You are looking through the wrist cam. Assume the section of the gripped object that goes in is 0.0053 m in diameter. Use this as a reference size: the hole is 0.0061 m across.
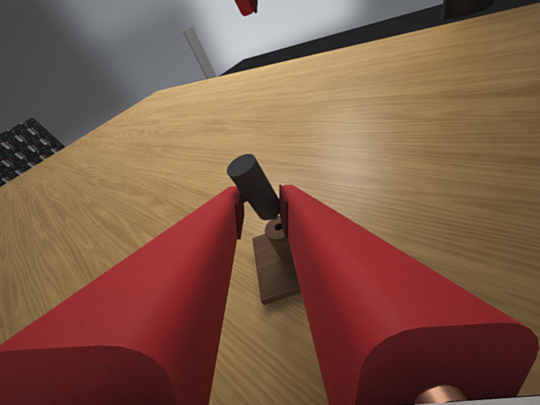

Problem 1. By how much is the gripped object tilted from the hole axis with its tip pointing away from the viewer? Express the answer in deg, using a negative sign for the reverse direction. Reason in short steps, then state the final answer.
If it were straight, the gripped object would be seen about 46° from end-on
It's seen about 43° from end-on
Its rear end leans 46 - 43 = 3° toward the viewer, so its tip points away from the viewer
Answer: +3

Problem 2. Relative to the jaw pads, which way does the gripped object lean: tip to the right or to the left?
Right

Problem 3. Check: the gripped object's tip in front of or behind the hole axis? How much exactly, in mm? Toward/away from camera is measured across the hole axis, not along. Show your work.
Tip at [275, 217], hole at [278, 226]
Gap along the axis ≈ 12.5 mm
Pushed straight in, it lands at [281, 230]
Its miss has a component of 4.8 px toward the viewer
Scale that way ≈ 1.2 px/mm
Offset = 4.8 / 1.2 = 4.0 mm
Answer: In front, 4.0 mm
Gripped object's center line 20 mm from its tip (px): [260, 194]
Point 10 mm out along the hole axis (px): [273, 216]
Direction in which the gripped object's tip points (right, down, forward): [0.39, 0.62, 0.68]
